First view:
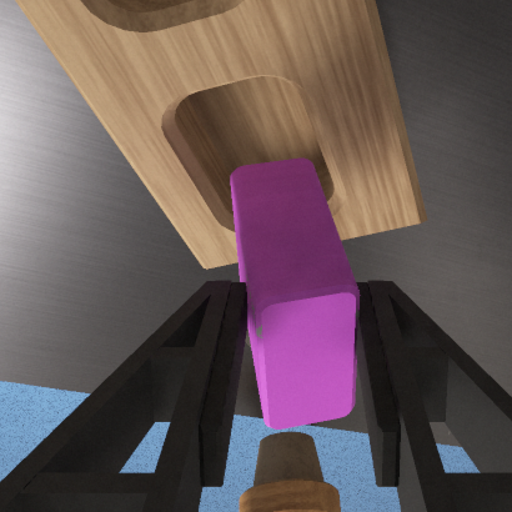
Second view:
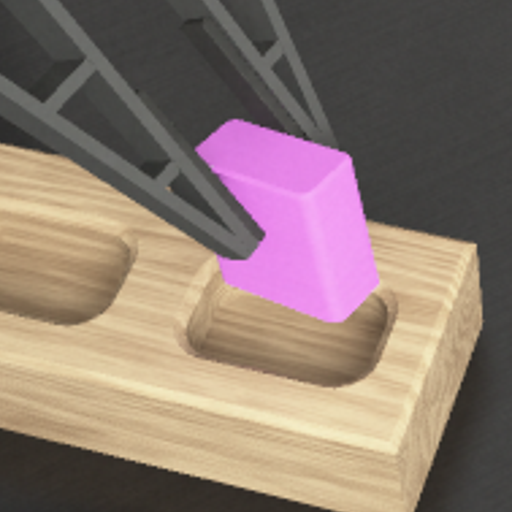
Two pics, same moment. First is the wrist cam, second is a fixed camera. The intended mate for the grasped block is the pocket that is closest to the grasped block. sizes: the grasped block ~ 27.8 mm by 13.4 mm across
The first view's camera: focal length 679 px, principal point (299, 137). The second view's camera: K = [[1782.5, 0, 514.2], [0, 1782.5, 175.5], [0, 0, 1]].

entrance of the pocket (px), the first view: (260, 165)
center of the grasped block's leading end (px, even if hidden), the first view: (274, 225)
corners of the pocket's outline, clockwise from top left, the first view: (161, 109), (290, 76), (342, 211), (236, 234)
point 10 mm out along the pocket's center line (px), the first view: (261, 210)
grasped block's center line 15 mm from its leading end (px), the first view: (291, 291)
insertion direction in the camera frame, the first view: [-0.06, -0.72, 0.70]
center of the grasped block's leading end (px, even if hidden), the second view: (301, 282)
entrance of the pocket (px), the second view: (285, 316)
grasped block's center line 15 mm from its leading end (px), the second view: (284, 217)
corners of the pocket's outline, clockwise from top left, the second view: (217, 251), (396, 290), (358, 385), (172, 342)
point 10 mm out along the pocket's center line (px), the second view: (278, 283)
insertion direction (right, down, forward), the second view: [0.03, 0.64, 0.77]
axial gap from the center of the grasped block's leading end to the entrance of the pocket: 11 mm
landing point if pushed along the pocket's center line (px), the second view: (308, 316)
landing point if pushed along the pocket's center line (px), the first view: (272, 178)
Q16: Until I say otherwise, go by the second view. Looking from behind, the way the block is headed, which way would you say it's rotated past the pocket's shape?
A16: Clockwise.
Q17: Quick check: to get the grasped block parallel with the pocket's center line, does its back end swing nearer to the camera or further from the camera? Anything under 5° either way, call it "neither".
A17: nearer
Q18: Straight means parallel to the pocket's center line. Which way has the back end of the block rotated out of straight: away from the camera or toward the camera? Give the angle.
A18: Away from the camera, 14°
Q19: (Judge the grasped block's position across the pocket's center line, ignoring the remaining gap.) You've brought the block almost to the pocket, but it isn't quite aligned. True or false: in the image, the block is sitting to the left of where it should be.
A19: False
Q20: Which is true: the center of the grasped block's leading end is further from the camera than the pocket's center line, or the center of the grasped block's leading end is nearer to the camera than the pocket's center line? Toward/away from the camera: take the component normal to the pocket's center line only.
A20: nearer
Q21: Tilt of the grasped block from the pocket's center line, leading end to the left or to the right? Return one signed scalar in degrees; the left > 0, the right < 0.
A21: -2
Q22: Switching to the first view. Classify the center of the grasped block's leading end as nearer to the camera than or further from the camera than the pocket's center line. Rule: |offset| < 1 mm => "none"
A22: further
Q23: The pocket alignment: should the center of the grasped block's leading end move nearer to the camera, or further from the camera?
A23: nearer
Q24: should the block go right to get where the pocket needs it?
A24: no
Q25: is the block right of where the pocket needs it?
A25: yes
